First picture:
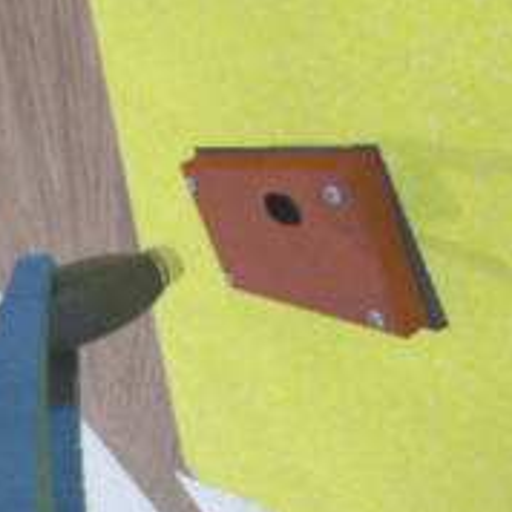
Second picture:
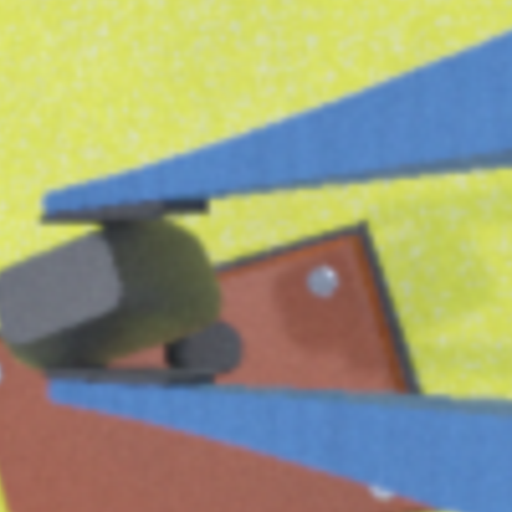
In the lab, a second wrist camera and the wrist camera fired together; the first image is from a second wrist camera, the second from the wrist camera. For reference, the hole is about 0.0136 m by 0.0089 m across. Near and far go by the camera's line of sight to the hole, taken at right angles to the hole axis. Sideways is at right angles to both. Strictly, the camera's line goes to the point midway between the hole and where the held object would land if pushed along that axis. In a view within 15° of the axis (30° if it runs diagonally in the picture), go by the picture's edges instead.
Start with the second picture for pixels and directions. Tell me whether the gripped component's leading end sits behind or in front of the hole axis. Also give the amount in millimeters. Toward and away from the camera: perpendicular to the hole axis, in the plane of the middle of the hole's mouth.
in front, 12.1 mm
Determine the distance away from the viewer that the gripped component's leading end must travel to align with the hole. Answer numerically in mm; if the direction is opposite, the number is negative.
12.1
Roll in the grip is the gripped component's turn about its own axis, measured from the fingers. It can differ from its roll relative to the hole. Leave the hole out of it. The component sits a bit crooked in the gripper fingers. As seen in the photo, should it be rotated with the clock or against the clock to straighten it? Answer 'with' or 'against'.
with
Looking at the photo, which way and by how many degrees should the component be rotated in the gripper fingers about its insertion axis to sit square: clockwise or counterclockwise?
clockwise, 18°
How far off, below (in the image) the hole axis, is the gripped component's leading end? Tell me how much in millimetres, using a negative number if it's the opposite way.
-7.4
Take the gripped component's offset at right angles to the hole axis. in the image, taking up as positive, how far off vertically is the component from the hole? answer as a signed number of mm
+7.4 mm
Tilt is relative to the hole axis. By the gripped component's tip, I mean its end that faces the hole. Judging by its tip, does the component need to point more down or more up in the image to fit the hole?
up
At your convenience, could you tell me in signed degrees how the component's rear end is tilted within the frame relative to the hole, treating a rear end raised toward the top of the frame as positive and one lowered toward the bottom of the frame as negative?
+8°
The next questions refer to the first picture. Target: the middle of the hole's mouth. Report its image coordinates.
[282, 209]
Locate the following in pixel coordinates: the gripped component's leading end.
[169, 261]
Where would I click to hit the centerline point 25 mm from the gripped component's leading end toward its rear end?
[65, 307]
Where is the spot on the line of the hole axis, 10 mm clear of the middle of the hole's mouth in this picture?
[250, 229]
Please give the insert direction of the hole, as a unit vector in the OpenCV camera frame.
[0.82, -0.49, 0.30]
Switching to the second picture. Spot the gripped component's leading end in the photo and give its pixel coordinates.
[175, 306]
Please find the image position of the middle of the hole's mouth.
[203, 351]
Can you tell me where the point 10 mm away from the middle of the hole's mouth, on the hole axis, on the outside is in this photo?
[182, 359]
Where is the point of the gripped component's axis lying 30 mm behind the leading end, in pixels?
[82, 294]
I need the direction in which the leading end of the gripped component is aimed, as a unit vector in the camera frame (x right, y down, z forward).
[0.49, 0.08, 0.87]
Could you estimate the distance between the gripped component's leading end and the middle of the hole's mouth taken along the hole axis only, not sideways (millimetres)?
37.7 mm
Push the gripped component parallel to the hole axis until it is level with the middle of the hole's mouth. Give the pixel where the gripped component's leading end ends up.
[255, 282]
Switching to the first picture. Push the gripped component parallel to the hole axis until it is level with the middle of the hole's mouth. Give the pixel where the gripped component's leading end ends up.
[301, 180]
